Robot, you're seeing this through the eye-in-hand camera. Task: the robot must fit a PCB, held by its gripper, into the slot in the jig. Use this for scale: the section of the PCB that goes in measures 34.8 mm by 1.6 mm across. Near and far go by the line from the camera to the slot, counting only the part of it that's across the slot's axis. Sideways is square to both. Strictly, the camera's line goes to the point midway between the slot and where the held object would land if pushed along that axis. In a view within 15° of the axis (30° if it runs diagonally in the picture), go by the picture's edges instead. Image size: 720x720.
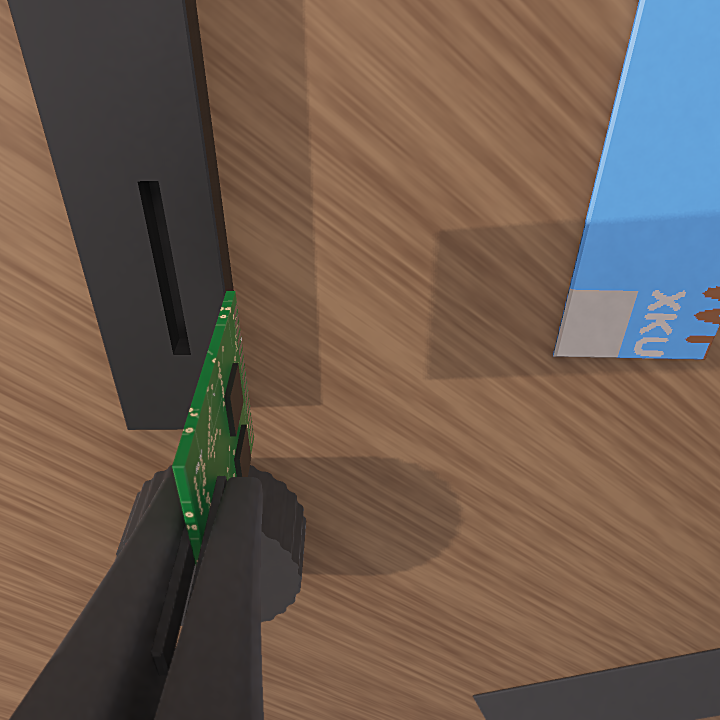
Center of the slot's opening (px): [166, 275]
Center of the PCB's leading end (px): [241, 369]
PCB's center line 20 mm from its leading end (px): [224, 441]
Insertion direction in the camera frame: [0.00, -0.60, 0.80]
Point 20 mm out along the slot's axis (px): [138, 335]
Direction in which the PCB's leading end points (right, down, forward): [0.00, -0.60, 0.80]
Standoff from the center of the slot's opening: 9 mm
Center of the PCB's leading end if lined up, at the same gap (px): [154, 300]
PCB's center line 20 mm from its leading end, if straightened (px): [224, 441]
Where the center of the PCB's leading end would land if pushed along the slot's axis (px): [247, 342]
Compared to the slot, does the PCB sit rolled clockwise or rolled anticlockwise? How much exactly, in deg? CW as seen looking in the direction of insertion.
0°
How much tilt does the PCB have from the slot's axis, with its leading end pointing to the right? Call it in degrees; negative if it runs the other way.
0
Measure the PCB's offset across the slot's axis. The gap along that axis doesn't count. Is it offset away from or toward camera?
Away
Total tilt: 0°
